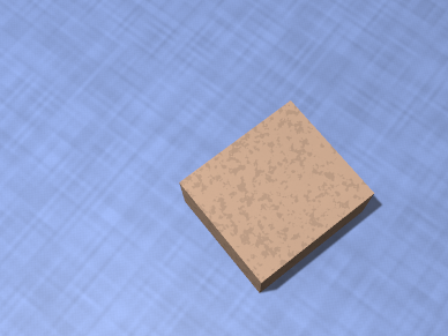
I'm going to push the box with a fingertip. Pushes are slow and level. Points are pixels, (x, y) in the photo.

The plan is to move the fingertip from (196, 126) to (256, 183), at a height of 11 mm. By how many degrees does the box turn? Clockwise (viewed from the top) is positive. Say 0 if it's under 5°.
0
